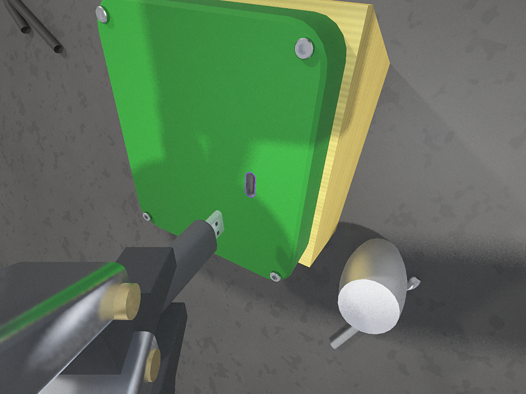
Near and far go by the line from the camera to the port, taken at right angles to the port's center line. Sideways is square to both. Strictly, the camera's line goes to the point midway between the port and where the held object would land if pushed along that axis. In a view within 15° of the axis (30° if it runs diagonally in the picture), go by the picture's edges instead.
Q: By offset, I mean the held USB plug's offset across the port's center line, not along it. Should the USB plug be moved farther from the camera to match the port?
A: No
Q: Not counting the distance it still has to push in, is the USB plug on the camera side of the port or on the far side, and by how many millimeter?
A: On the far side, 7.9 mm.
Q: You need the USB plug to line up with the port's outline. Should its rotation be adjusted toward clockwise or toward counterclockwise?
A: It should be adjusted toward clockwise.
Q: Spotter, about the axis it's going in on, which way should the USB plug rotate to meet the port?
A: Clockwise
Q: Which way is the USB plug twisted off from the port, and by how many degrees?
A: Counterclockwise, 5°
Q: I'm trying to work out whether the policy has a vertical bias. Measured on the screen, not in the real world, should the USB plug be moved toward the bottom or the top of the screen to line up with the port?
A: Top
